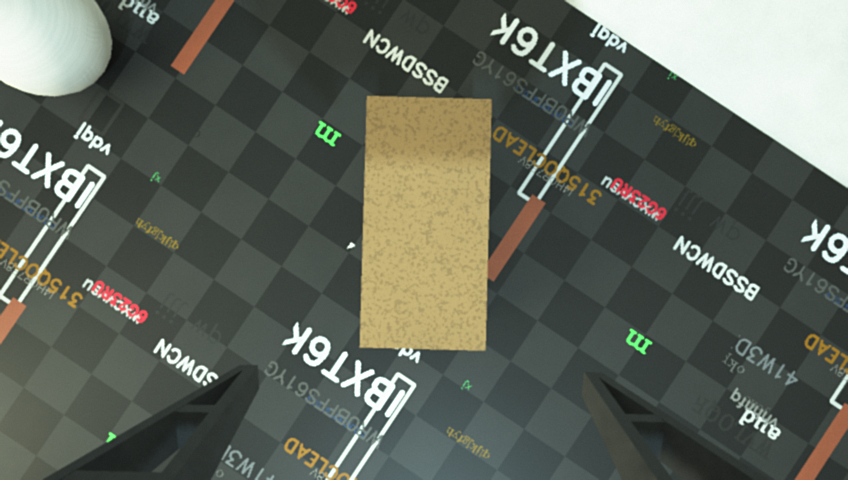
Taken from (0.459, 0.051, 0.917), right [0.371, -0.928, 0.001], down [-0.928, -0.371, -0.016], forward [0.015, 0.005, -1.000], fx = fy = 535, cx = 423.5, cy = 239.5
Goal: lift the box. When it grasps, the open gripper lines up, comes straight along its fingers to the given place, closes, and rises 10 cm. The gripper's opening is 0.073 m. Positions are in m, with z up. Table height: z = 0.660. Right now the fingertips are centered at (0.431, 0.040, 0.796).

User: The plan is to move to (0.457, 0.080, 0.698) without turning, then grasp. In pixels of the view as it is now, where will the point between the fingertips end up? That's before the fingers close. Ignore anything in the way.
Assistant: (355, 228)

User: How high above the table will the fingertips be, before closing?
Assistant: 0.038 m

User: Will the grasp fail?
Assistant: Yes

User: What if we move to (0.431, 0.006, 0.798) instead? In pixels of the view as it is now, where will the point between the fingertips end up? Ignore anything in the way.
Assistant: (564, 441)

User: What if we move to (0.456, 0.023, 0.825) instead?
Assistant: (568, 326)

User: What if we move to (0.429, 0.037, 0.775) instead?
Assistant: (429, 374)

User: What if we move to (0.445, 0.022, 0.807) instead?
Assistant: (529, 366)
